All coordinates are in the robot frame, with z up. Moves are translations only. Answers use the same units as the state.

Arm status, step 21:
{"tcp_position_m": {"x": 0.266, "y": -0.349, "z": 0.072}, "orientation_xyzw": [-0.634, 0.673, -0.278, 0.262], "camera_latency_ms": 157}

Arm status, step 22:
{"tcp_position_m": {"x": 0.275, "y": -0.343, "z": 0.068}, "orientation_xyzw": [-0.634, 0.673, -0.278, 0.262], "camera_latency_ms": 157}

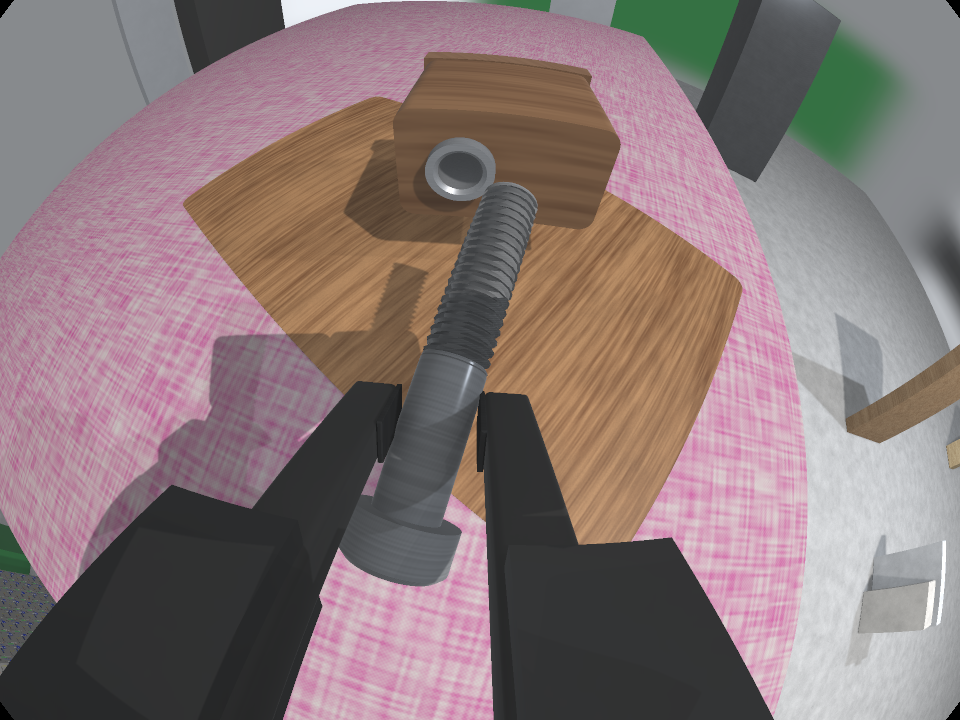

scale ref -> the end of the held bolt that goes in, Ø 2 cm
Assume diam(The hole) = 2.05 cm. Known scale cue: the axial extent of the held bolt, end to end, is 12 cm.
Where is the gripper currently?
{"x": 0.275, "y": -0.343, "z": 0.068}

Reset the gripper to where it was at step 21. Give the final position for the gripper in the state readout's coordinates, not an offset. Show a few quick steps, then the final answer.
Now at {"x": 0.275, "y": -0.343, "z": 0.068}
Move by {"x": -0.009, "y": -0.006, "z": 0.004}
x: 0.275 - 0.009 = 0.266
y: -0.343 - 0.006 = -0.349
z: 0.068 + 0.004 = 0.072
So: {"x": 0.266, "y": -0.349, "z": 0.072}
